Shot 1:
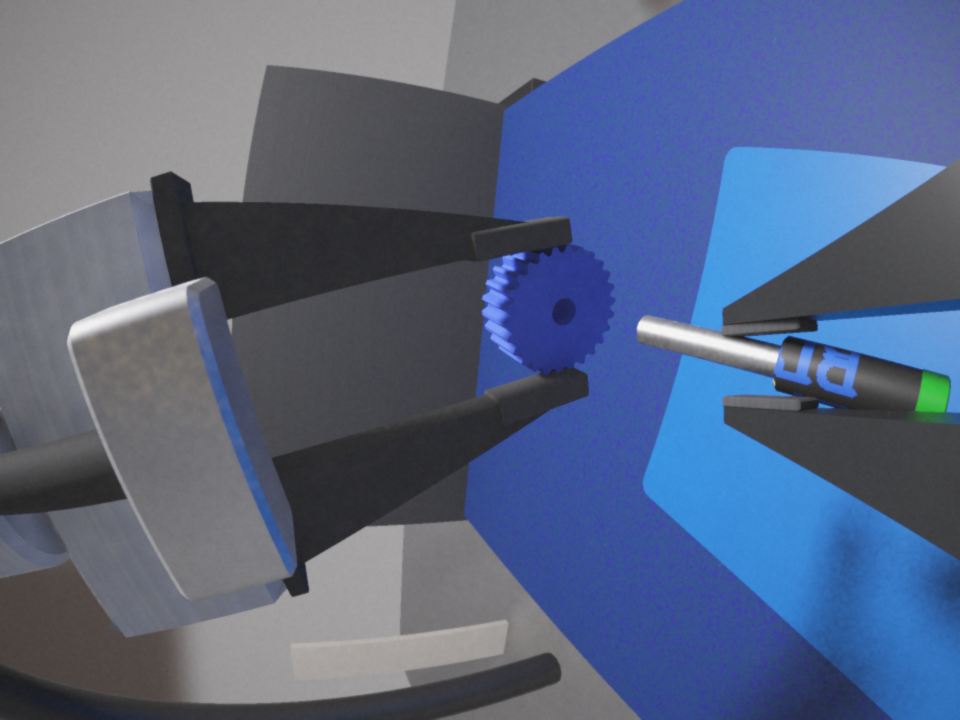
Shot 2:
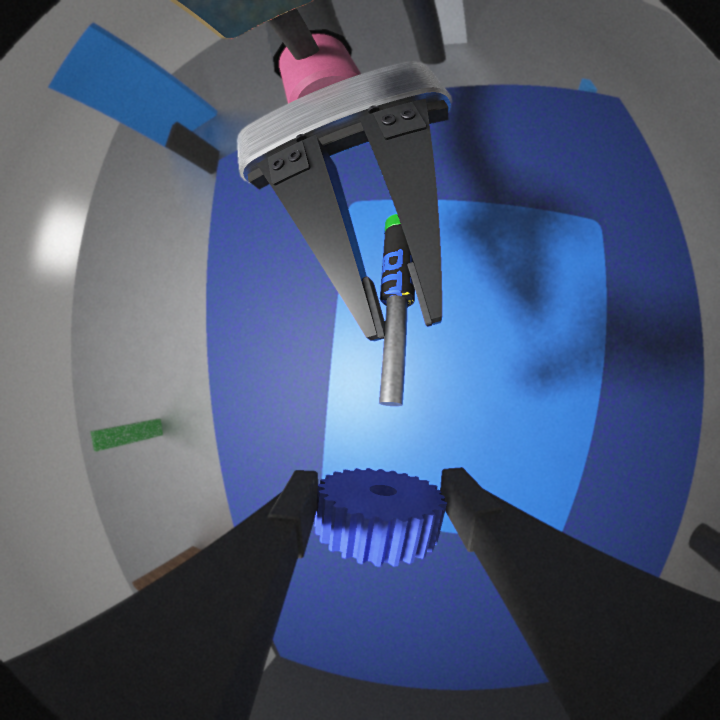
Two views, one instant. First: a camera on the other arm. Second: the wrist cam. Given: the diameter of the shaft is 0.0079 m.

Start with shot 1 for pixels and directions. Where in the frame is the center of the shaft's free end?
x=644, y=329
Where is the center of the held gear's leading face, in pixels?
x=564, y=311
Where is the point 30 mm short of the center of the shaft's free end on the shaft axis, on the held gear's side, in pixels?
x=558, y=310
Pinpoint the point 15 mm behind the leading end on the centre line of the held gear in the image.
x=538, y=300
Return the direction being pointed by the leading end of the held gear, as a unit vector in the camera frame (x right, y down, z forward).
[0.42, 0.33, -0.84]
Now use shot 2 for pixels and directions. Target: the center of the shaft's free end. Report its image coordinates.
x=390, y=404
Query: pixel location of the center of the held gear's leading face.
x=383, y=490
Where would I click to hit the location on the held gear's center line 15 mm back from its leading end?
x=376, y=529
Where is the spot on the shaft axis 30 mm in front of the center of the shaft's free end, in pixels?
x=382, y=496
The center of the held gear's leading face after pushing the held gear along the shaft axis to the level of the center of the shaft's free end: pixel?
x=390, y=404
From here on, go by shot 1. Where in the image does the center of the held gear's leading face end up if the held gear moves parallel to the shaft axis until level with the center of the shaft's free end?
x=644, y=329
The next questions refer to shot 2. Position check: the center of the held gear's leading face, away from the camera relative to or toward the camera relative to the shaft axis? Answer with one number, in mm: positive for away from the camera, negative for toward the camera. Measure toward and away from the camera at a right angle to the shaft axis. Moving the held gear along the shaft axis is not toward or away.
0
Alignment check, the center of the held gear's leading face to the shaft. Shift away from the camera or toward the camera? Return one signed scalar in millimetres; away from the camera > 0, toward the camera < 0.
0
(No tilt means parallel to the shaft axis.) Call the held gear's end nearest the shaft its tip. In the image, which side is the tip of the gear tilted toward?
Right
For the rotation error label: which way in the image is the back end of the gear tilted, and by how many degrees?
Left, 3°
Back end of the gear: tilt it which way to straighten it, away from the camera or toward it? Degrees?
Toward the camera, 17°
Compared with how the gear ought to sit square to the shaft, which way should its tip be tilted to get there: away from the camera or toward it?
Away from the camera
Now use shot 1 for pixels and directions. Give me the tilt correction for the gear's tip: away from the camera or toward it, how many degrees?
Away from the camera, 15°
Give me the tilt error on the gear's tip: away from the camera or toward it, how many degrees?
Toward the camera, 15°
